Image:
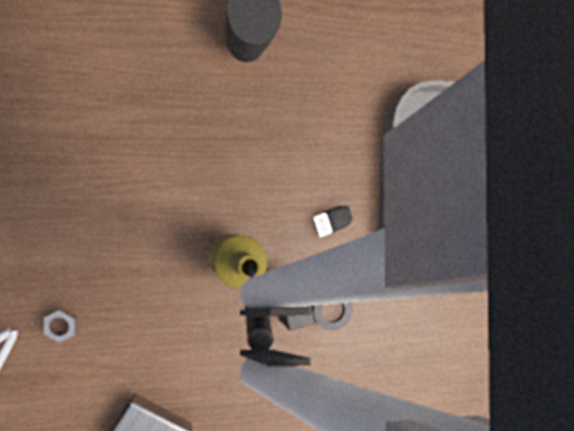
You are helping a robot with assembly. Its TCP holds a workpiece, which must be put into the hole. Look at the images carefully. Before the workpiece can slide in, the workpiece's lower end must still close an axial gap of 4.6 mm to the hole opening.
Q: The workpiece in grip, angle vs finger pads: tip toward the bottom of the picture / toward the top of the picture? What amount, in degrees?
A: 27° up
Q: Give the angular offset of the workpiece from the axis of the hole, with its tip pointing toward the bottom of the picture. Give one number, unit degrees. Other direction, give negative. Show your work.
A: Tip at [251, 271]
50 mm back along its center line: [257, 315]
If it were straight, that would be at [273, 284]
The difference has a component of 30.9 px toward the bottom of the picture
At about 2.52 px/mm, that's 30.9 / 2.52 = 12.3 mm
Its rear end leans asin(12.3 / 50) = 14° that way, so its tip points toward the top of the picture
Final answer: -14
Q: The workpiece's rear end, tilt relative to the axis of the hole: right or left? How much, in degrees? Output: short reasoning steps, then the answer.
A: Tip at [251, 271]
50 mm back along its center line: [257, 315]
If it were straight, that would be at [273, 284]
The difference has a component of 15.2 px left
At about 2.51 px/mm, that's 15.2 / 2.51 = 6.1 mm
Its rear end leans asin(6.1 / 50) = 7° that way, so its tip points right
Final answer: 7° left
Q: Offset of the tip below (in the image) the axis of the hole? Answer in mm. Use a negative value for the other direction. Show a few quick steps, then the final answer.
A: Tip at [251, 271], hole at [249, 267]
Gap along the axis ≈ 4.6 mm
Pushed straight in, it lands at [249, 270]
Its miss has a component of 2.9 px toward the bottom of the picture
Scale that way ≈ 1.92 px/mm
Offset = 2.9 / 1.92 = 1.5 mm
Final answer: 1.5
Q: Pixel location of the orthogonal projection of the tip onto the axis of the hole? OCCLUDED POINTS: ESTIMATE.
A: [251, 268]
